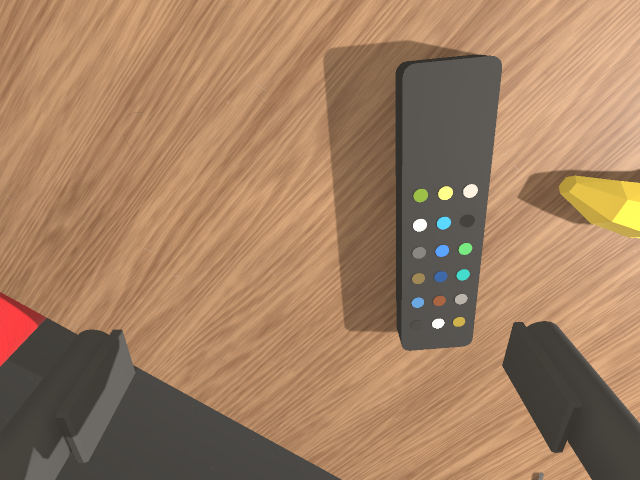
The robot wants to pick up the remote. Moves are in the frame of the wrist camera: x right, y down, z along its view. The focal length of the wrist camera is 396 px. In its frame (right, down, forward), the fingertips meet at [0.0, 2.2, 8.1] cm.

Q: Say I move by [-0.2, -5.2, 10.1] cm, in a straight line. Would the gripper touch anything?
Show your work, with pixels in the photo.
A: Path of the gripper's tip: [319, 347] to [316, 175]
Height above the table: 13.5 cm to 2.2 cm
Nothing is in the way.
Answer: No

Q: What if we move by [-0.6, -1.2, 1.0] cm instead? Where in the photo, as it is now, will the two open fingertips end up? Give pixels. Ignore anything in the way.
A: [123, 285] and [458, 279]

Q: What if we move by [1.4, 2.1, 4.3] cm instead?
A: [240, 378] and [486, 373]
